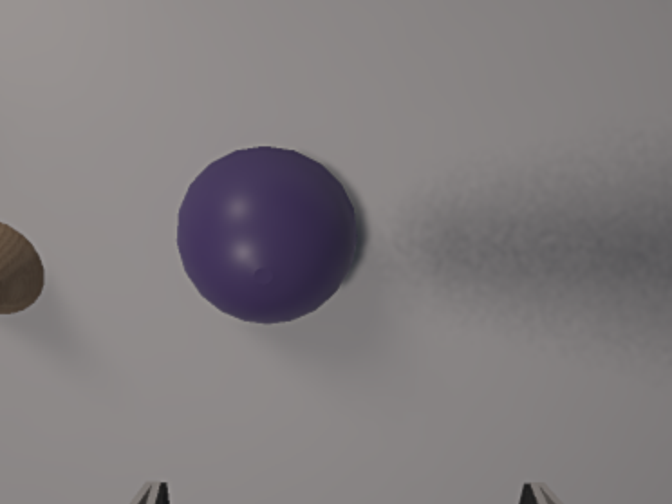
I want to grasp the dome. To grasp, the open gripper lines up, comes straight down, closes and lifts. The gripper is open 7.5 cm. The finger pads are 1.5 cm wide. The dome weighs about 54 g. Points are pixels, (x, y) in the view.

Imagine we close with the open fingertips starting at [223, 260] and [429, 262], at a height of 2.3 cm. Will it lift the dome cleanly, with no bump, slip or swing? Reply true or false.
false
